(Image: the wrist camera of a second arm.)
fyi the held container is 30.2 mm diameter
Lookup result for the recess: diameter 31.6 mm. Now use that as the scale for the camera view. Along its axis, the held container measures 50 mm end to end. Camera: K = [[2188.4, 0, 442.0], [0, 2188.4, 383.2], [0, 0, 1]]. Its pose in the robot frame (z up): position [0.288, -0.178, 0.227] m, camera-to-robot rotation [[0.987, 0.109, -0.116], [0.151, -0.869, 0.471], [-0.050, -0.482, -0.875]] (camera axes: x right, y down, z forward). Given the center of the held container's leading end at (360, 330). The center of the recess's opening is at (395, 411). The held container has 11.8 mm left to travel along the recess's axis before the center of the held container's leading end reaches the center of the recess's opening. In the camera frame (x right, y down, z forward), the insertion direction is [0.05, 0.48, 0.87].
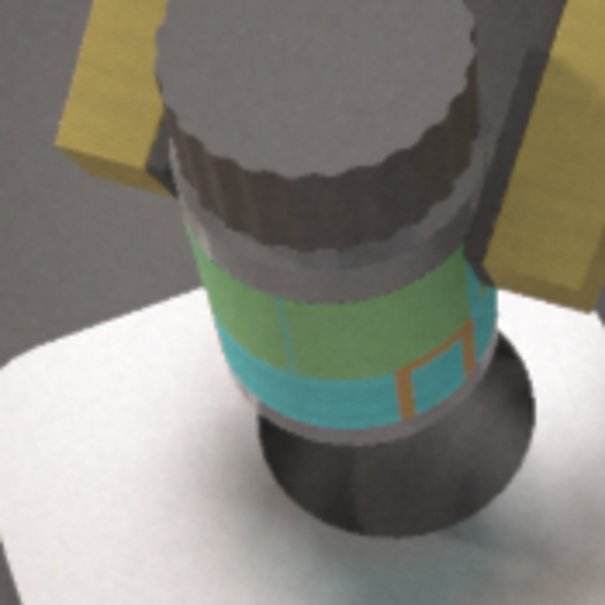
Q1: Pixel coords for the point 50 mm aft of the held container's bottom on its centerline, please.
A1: (314, 46)
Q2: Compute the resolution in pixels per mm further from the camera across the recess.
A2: 7.8
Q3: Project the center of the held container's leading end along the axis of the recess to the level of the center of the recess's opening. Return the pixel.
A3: (369, 382)
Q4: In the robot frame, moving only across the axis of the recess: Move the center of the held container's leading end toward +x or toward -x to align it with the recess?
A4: +x
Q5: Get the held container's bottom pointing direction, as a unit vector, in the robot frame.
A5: [0.00, 0.00, -1.00]
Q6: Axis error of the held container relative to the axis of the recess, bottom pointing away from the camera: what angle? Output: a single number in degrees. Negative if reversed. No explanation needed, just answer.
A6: 0
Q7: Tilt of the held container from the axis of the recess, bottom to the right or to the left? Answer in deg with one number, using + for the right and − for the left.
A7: 0
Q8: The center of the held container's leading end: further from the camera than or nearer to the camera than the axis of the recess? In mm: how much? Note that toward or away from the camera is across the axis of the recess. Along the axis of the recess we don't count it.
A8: Further, 4.2 mm
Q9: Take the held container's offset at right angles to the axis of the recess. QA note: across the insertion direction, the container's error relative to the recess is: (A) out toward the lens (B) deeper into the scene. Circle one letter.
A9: B
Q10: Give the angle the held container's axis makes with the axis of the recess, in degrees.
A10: 0°
